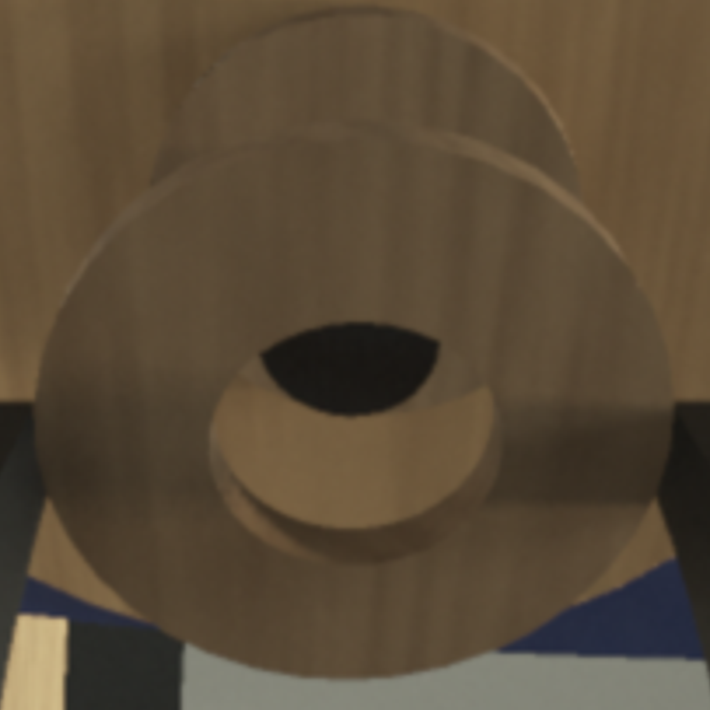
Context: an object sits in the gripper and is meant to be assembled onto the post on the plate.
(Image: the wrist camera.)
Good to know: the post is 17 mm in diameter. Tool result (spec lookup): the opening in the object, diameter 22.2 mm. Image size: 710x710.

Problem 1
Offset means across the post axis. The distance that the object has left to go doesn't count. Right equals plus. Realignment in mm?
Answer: -1.5 mm
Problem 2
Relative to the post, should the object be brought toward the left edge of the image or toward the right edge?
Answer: It should be brought toward the left edge.
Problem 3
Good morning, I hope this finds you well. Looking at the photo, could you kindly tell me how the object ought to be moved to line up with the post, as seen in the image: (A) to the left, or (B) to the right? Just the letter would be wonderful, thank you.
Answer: A
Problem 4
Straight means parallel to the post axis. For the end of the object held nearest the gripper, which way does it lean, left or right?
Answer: right
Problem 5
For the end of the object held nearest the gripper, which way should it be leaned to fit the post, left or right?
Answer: left
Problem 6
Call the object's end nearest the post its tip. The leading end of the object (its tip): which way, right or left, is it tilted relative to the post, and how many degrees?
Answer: Left, 6°
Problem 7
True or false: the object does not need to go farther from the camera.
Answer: False
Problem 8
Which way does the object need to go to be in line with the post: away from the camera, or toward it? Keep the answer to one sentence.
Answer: It needs to go away from the camera.
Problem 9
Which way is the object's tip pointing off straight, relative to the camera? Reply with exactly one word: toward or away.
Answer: away
